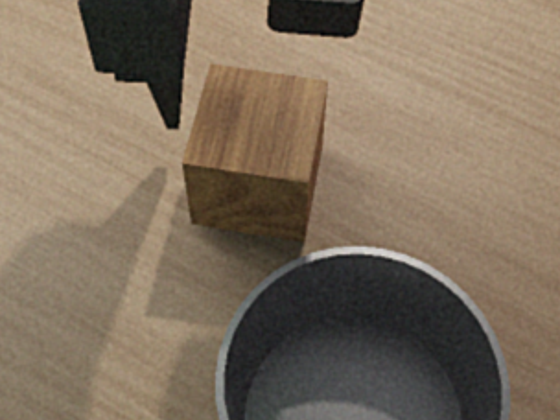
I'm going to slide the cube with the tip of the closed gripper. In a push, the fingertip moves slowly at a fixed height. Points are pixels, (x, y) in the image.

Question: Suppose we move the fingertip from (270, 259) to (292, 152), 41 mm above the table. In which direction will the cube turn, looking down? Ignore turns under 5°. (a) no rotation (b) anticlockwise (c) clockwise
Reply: b
